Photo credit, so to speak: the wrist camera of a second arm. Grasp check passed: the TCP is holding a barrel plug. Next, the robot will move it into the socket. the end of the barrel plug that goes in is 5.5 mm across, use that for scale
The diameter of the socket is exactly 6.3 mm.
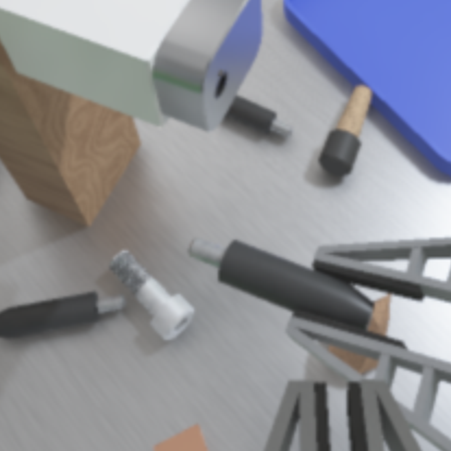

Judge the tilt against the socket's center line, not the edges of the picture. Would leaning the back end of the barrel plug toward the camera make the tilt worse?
Yes
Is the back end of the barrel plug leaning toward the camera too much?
Yes
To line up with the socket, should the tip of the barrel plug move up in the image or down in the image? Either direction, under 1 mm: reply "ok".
up
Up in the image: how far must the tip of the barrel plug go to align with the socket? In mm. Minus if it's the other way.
43.6
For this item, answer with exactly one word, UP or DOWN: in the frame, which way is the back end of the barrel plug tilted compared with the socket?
UP
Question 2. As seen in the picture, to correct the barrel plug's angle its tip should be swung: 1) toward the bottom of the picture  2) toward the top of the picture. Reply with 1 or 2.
2
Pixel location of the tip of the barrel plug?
[191, 246]
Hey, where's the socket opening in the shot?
[221, 85]
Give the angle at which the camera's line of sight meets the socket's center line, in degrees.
73°
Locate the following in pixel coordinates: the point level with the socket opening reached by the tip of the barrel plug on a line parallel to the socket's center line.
[170, 237]
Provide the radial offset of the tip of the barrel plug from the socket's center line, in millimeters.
44.8 mm
